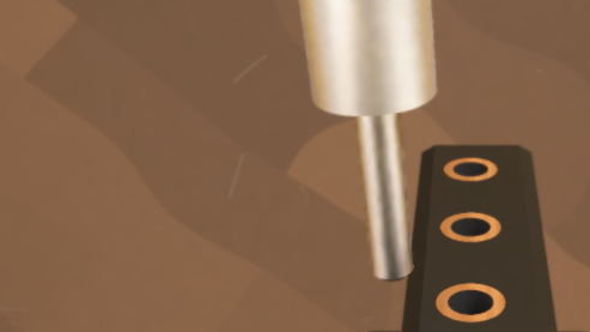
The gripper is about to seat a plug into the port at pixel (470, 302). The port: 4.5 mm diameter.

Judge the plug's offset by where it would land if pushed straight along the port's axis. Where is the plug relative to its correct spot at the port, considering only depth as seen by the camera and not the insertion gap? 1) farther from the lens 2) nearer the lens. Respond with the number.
1
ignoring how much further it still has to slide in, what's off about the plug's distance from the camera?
it's too far
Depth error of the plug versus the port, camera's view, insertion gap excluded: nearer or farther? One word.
farther
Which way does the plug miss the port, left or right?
left
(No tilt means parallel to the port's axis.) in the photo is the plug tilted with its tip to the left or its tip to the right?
right
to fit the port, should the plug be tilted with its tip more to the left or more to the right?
left
